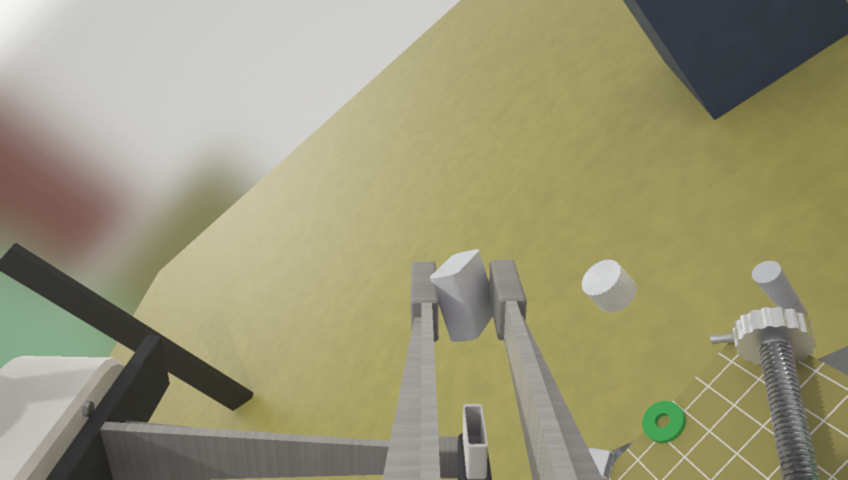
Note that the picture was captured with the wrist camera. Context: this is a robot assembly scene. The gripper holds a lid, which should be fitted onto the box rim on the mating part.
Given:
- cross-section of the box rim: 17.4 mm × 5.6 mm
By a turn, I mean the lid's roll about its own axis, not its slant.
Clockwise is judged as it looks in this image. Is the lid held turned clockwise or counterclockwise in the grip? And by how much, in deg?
Clockwise, 24°

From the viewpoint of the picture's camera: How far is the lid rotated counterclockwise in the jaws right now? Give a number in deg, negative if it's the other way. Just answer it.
-24

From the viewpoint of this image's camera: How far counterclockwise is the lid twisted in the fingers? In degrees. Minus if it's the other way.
-24

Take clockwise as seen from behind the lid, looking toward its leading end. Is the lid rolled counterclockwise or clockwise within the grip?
Clockwise
